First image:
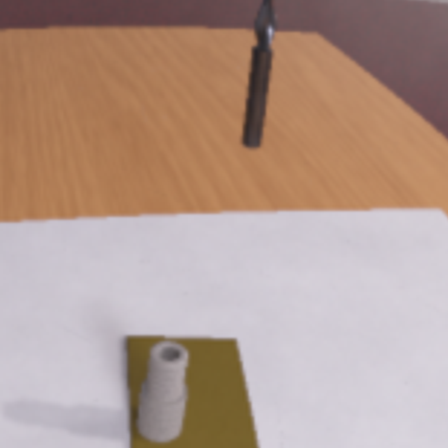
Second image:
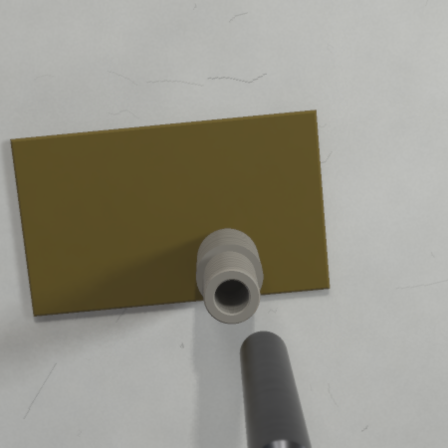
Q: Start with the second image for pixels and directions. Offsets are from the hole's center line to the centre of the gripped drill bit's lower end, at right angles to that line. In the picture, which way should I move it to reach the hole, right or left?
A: left
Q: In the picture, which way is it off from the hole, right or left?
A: right
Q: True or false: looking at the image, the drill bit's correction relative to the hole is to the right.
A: False
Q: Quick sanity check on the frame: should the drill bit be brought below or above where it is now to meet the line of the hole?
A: Below
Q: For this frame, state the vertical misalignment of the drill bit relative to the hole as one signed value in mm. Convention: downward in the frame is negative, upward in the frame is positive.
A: +18.4 mm
